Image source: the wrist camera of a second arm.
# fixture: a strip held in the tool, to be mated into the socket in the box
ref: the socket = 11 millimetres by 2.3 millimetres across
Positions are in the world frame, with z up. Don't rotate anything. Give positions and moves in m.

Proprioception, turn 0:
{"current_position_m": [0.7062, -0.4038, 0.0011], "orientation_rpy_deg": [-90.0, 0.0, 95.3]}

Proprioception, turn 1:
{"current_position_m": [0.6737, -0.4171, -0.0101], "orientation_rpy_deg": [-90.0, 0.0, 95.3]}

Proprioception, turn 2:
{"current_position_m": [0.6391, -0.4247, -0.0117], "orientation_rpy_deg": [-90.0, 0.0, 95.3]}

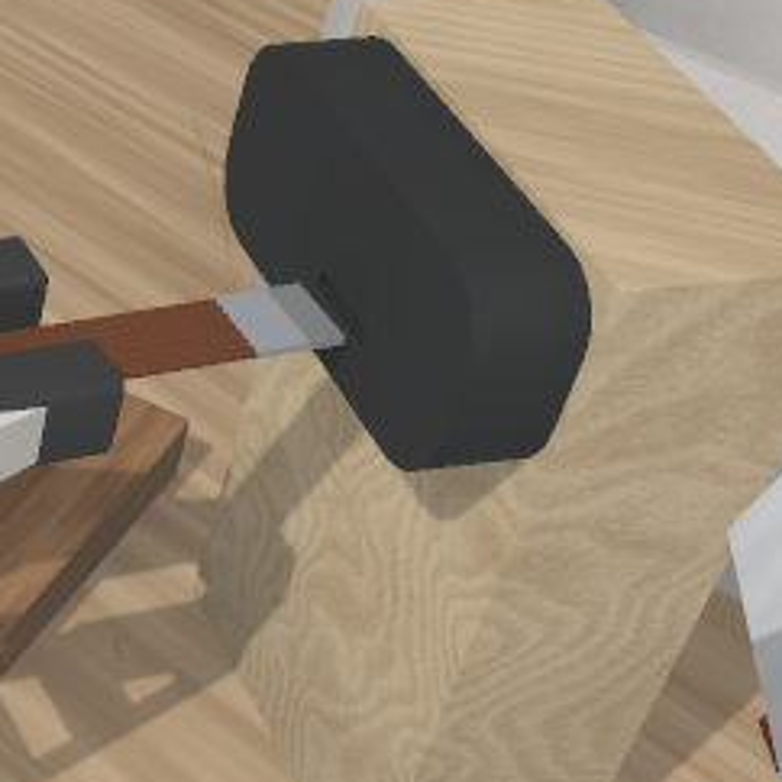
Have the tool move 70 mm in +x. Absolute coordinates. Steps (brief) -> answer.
Now at [0.6391, -0.4247, -0.0117]
Move by [0.0700, 0.0000, 0.0000]
x: 0.6391 + 0.0700 = 0.7091
y: -0.4247 + 0.0000 = -0.4247
z: -0.0117 + 0.0000 = -0.0117
So: [0.7091, -0.4247, -0.0117]

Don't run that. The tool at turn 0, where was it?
[0.7062, -0.4038, 0.0011]

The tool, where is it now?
[0.6391, -0.4247, -0.0117]
